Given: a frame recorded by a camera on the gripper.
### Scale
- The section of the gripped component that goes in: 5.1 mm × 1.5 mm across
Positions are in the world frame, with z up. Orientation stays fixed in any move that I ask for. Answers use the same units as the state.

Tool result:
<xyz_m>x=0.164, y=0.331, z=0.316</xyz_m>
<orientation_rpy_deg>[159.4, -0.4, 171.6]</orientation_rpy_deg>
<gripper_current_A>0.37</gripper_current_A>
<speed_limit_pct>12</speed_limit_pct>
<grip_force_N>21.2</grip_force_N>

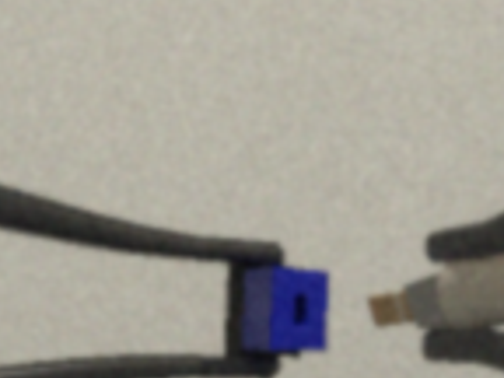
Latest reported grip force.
21.2 N

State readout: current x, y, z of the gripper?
x=0.164, y=0.331, z=0.316

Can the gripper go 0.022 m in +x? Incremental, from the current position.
x=0.022, y=0.000, z=0.000
